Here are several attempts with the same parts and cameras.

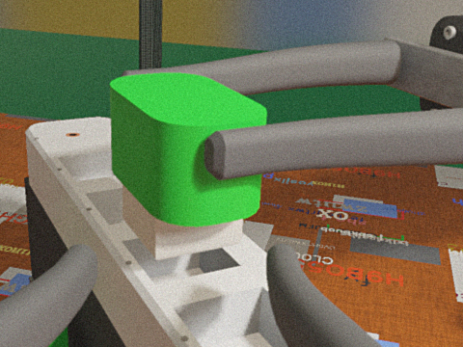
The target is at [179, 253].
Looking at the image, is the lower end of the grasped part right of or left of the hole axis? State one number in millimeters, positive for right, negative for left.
0
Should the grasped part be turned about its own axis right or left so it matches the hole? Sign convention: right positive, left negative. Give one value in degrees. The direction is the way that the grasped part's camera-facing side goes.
0

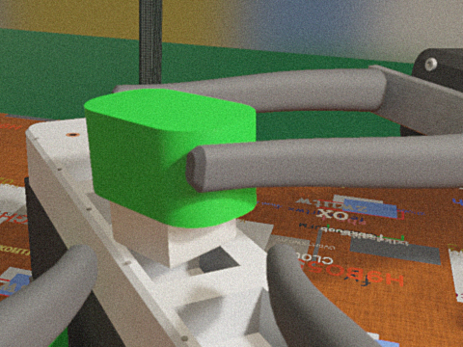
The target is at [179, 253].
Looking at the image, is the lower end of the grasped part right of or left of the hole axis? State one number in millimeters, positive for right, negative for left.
-2
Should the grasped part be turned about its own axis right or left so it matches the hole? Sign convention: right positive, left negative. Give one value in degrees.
-18

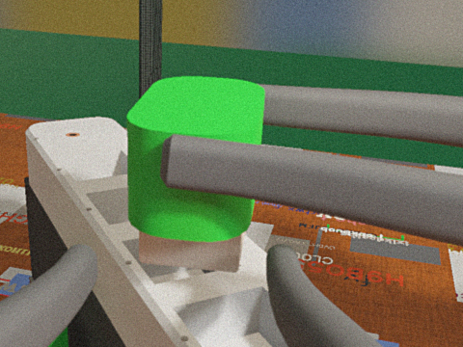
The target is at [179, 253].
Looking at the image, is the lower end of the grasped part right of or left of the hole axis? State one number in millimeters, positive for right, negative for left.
5
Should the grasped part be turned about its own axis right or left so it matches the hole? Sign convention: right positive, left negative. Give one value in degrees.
34

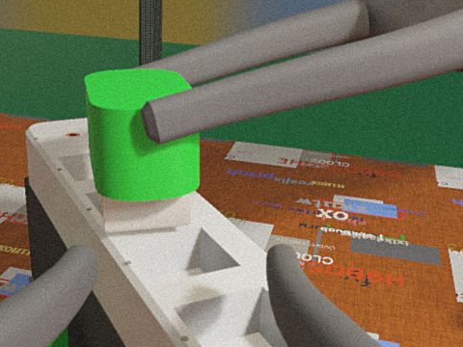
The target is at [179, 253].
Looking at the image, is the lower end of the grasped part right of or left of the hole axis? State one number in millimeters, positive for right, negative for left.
-13
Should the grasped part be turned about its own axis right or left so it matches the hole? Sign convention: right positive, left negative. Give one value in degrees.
13

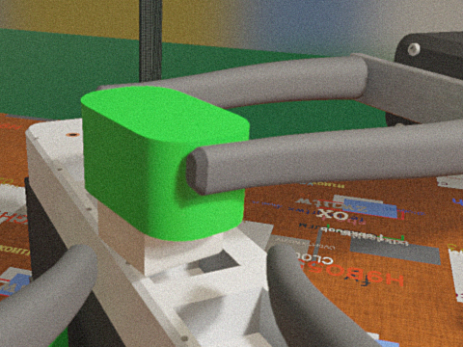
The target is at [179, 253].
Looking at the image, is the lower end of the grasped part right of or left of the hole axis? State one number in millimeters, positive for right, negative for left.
-7
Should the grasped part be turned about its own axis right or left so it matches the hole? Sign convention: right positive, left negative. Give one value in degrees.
-10

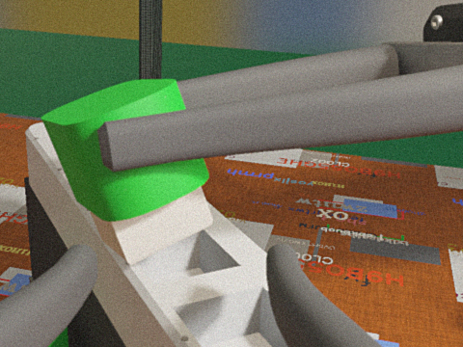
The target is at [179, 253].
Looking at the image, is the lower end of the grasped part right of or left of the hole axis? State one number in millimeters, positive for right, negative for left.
-8
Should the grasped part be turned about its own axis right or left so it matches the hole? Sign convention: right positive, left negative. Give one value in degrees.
0

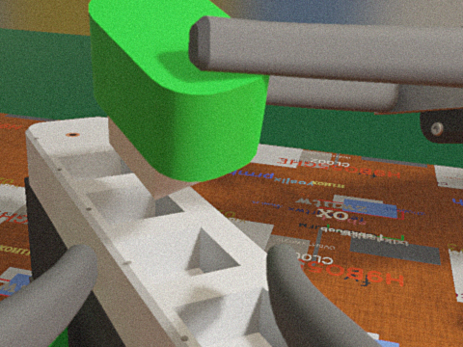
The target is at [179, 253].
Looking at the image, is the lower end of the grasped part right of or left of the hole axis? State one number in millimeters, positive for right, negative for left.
-3
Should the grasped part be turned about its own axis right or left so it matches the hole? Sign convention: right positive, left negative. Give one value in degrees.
-8
